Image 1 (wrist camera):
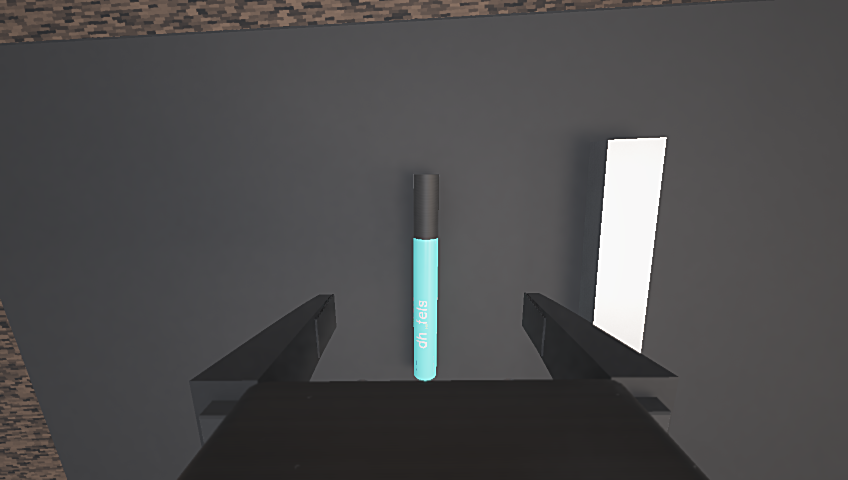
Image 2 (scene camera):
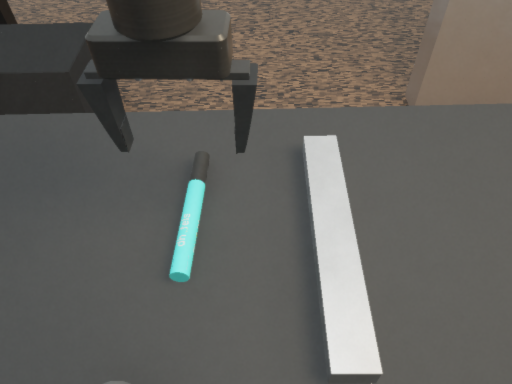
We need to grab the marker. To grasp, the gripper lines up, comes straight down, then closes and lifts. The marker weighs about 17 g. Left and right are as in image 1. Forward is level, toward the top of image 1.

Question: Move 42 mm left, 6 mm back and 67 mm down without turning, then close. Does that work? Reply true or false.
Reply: false
